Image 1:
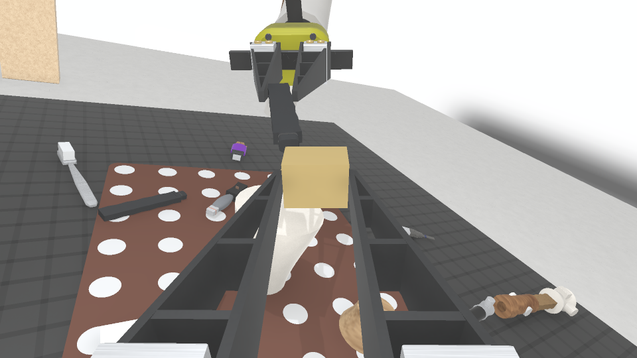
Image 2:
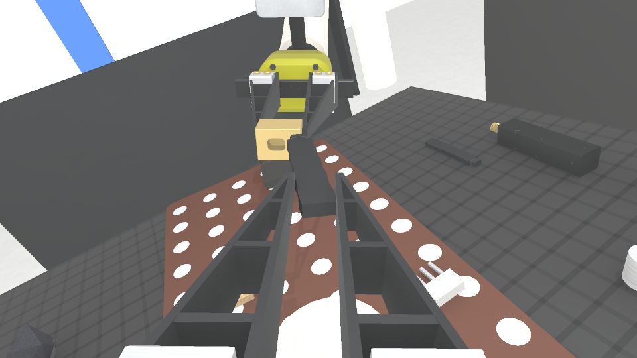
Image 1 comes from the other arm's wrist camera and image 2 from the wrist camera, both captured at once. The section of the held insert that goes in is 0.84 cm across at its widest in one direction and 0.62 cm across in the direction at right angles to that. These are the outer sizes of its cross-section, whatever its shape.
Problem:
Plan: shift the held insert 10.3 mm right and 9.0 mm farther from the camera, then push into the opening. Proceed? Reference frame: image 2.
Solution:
Not yet. That move goes the wrong way. Tilt the held insert's back end 8° left and 7° farther from the camera, pivoting on its tip. Shift the held insert 10.3 mm left and 9.0 mm farther from the camera. Then push it straight in.
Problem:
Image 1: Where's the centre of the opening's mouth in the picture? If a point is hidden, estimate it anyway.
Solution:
(319, 166)
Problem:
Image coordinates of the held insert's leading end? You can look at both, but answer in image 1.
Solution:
(289, 145)
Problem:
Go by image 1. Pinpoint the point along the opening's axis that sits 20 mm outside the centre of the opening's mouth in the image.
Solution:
(319, 145)
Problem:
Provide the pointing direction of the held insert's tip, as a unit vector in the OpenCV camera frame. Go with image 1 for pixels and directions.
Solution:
[0.16, 0.55, -0.82]
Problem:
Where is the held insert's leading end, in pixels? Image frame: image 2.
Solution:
(298, 139)
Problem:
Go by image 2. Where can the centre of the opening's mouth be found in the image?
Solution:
(276, 144)
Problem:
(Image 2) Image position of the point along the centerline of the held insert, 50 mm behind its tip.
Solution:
(310, 180)
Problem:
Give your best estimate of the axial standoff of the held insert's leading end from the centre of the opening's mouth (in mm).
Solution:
6.8 mm
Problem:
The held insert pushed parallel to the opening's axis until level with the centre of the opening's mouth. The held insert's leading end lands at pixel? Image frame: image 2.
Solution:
(299, 134)
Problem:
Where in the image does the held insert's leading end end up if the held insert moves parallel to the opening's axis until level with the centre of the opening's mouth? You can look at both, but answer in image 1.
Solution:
(287, 152)
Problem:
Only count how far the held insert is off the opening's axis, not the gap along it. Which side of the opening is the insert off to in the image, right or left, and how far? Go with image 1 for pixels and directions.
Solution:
Left, 13.0 mm
